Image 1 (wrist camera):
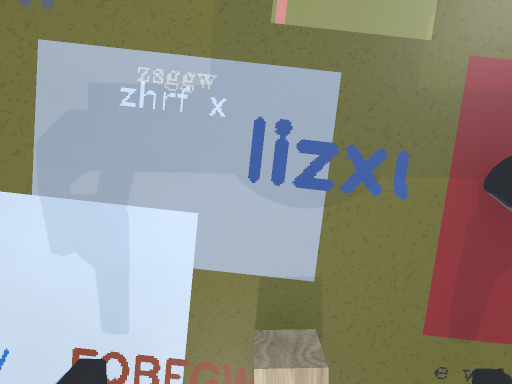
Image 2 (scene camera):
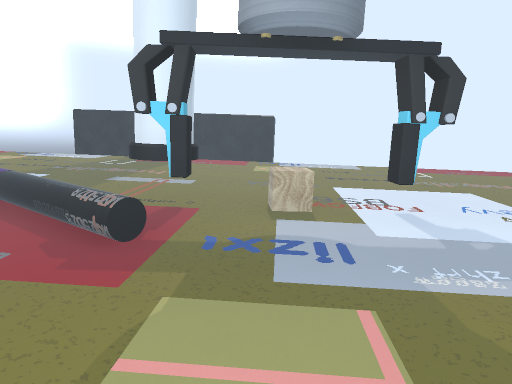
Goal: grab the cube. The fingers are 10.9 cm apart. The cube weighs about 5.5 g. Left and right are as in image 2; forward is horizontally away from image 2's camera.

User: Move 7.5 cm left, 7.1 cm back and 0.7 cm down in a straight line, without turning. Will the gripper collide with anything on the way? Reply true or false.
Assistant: true
